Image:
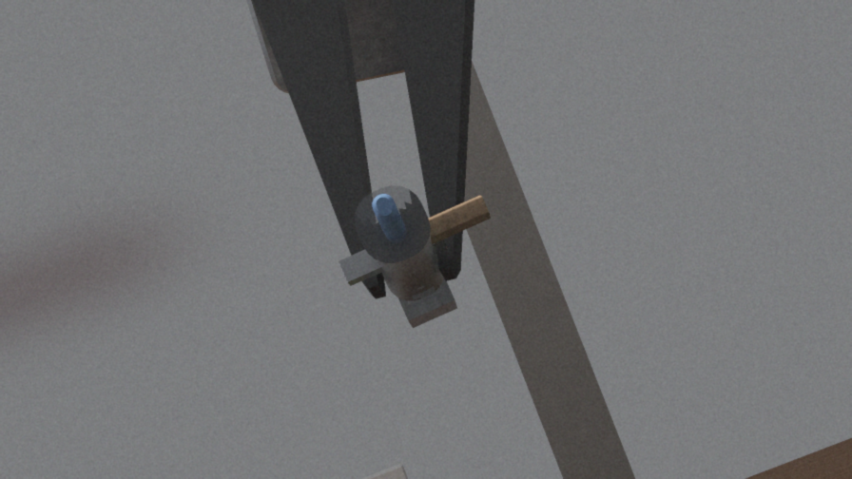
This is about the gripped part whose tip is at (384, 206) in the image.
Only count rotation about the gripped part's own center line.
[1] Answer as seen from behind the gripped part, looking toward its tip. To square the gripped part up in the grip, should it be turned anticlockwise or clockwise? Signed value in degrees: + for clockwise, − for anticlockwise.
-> -11
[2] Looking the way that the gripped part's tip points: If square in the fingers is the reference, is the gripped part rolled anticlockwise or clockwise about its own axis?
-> Clockwise
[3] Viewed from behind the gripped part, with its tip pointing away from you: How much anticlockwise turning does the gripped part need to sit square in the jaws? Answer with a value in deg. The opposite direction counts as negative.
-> 11
